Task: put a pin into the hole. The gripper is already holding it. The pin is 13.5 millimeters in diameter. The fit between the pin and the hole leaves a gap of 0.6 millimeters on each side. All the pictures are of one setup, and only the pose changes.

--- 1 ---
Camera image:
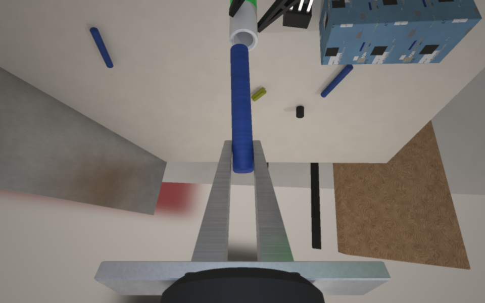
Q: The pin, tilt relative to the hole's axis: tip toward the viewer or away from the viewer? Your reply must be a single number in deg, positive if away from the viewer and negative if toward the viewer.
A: -2
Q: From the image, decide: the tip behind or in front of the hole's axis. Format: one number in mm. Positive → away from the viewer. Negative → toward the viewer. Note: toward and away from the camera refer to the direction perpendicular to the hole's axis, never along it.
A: +1.4
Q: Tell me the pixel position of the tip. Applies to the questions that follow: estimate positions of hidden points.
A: (239, 49)
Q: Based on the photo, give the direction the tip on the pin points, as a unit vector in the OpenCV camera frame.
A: [-0.03, -0.96, 0.27]
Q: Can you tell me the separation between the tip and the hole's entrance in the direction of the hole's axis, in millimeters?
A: 5.8

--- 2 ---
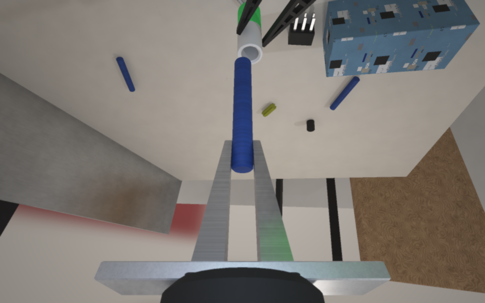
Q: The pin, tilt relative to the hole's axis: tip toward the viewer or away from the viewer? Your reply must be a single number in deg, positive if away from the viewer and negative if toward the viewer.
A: +3
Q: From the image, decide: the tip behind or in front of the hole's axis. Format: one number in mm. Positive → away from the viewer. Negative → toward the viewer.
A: -2.9
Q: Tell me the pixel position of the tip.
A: (242, 62)
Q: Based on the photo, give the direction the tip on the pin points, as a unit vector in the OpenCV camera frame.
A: [0.00, -0.89, 0.45]
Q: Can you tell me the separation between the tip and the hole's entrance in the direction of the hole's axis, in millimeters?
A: 11.6

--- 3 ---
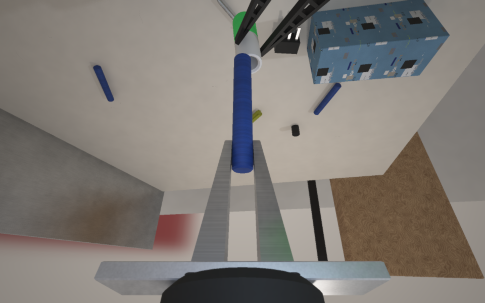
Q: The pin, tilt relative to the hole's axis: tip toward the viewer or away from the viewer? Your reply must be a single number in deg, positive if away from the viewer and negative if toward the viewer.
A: -1
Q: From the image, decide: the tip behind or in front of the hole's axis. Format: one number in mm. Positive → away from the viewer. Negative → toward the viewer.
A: -8.8
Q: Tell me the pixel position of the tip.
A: (242, 59)
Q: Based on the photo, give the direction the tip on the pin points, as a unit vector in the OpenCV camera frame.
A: [0.00, -0.92, 0.40]
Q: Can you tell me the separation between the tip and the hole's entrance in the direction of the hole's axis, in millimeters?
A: 2.1

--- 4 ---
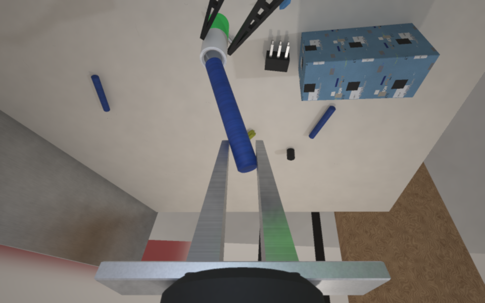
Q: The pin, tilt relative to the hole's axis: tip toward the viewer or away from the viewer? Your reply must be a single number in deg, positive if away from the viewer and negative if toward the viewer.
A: -4
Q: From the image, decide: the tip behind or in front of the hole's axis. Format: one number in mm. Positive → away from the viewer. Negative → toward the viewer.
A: +1.6
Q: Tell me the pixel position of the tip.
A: (213, 63)
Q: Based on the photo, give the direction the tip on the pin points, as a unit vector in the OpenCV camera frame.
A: [-0.29, -0.87, 0.40]
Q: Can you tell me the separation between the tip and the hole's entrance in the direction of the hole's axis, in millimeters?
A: 1.9

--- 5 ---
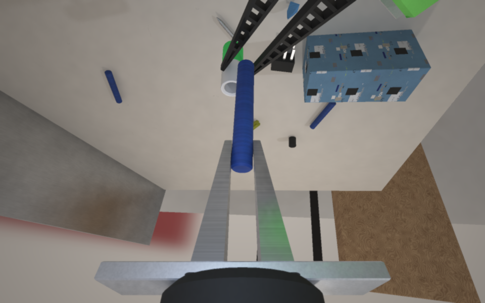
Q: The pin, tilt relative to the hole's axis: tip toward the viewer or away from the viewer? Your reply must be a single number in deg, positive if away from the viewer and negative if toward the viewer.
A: +3
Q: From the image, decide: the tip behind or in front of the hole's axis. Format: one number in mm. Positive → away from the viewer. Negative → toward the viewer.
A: -28.3
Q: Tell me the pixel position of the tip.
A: (246, 65)
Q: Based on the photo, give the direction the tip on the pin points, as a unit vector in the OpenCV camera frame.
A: [0.04, -0.88, 0.48]
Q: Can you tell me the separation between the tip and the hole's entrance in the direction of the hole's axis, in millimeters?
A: 0.5

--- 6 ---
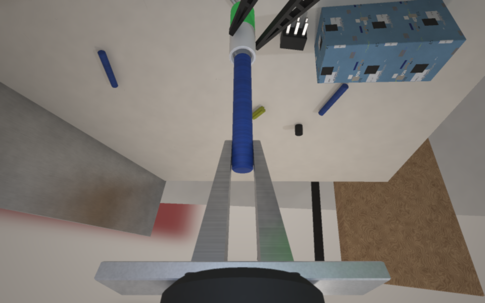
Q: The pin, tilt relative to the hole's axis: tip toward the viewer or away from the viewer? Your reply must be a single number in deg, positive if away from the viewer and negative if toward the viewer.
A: 0
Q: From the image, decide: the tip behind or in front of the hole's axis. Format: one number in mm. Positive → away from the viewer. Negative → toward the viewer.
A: 0.0
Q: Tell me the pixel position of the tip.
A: (242, 59)
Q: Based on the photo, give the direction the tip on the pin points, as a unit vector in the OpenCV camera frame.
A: [0.00, -0.92, 0.40]
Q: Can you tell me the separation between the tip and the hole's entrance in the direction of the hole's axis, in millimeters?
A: 1.2

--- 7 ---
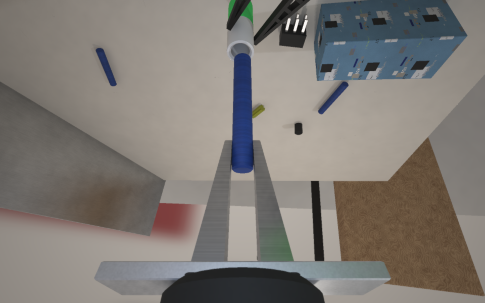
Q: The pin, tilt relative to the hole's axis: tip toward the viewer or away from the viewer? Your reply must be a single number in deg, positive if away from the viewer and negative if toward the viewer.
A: 0
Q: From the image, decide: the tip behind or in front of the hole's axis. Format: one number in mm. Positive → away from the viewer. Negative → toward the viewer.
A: +3.6
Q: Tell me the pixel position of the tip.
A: (242, 59)
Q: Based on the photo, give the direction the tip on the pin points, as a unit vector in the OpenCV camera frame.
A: [0.00, -0.92, 0.40]
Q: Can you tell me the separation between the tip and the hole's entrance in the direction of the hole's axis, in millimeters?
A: 2.7

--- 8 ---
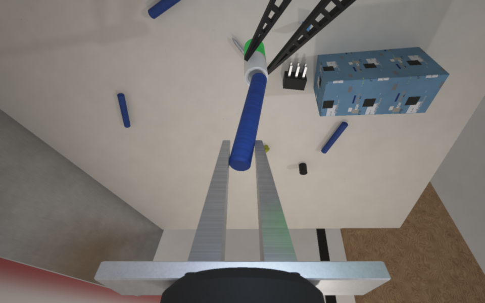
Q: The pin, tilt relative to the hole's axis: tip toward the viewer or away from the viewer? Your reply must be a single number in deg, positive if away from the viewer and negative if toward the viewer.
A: +2
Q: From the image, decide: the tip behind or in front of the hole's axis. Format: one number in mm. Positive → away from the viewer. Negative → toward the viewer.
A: -2.4
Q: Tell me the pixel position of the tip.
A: (259, 79)
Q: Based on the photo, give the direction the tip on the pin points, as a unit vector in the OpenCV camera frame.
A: [0.18, -0.77, 0.61]
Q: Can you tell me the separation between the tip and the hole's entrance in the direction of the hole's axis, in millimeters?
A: 5.6
